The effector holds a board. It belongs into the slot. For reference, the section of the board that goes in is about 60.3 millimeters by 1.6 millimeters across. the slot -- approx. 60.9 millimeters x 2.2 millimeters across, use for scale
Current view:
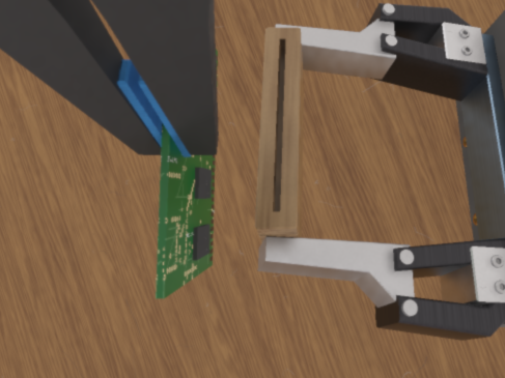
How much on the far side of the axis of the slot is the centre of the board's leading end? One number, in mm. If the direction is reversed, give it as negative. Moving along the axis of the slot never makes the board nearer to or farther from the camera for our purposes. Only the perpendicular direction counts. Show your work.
Leading end at (212, 155), slot at (279, 118)
Gap along the axis ≈ 11.6 mm
Pushed straight in, it lands at (219, 170)
Its miss has a component of 33.4 px toward the camera
Scale that way ≈ 2.93 px/mm
Offset = 33.4 / 2.93 = 11.4 mm
Answer: -11.4

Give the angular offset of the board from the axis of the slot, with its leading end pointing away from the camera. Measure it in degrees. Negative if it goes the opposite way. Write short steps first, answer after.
Leading end at (212, 155)
30 mm back along its center line: (186, 146)
If it were straight, that would be at (188, 105)
The difference has a component of 35.5 px toward the camera
At about 3.87 px/mm, that's 35.5 / 3.87 = 9.2 mm
Its back end leans asin(9.2 / 30) = 18° that way, so its leading end points away from the camera
Answer: +18

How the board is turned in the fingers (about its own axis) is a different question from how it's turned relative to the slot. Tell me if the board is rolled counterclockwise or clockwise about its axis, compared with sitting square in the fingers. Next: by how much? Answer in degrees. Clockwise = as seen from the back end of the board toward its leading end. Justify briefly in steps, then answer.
Across its leading end, its midline runs from (209, 261) to (215, 54)
Square in the fingers, that would run from (210, 261) to (214, 54)
So it's rolled about 0°
Answer: 0°

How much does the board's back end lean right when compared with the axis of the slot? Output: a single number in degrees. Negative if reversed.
-5

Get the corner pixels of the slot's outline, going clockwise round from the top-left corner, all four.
(279, 39), (285, 39), (280, 210), (272, 210)

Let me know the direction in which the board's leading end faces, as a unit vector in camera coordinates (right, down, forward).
[-0.01, 0.12, 0.99]

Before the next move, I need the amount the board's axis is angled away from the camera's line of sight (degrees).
12°

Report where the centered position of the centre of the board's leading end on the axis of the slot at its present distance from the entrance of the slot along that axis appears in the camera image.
(277, 100)

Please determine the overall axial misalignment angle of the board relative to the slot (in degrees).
19°
